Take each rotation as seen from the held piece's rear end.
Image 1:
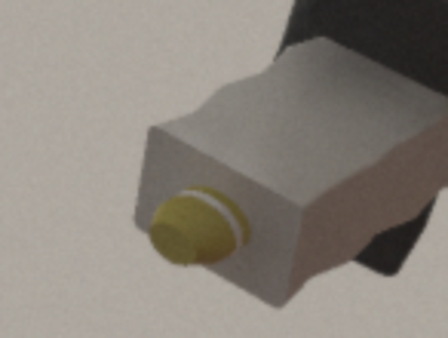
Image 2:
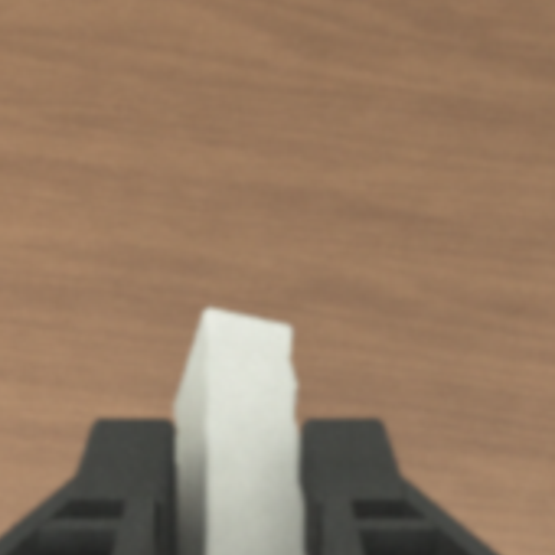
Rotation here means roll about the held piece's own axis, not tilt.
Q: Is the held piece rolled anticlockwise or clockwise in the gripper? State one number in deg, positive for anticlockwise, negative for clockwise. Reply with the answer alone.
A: -16
